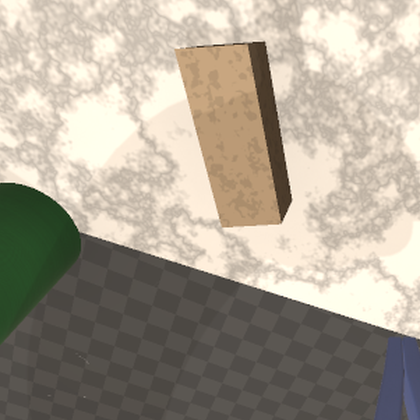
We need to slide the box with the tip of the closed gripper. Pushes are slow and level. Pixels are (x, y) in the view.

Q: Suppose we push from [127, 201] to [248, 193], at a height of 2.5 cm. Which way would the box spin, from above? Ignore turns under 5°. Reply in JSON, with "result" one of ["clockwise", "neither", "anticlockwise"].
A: {"result": "anticlockwise"}
